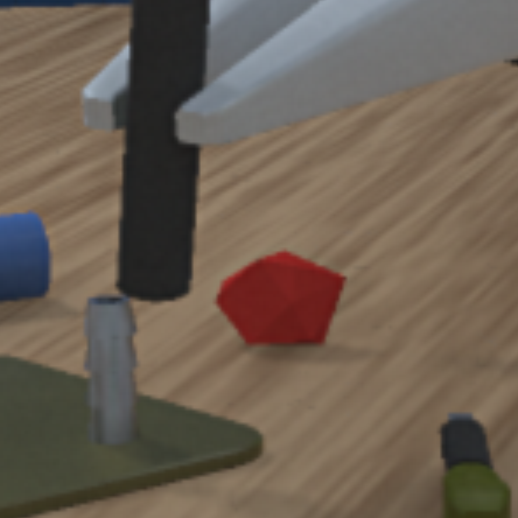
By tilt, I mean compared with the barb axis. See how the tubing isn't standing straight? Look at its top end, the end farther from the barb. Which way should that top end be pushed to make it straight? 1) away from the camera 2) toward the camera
1

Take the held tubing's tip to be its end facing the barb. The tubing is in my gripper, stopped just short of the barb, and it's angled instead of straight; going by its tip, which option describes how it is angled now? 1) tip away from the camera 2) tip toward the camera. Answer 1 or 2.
1

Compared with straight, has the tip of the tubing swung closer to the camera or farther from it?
farther

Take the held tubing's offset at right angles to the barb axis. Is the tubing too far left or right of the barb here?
right

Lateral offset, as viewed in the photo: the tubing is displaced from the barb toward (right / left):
Right

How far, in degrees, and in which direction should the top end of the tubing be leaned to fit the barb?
5° to the left

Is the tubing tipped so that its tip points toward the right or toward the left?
Its tip points toward the left.

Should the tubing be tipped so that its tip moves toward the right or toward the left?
Its tip should move toward the right.
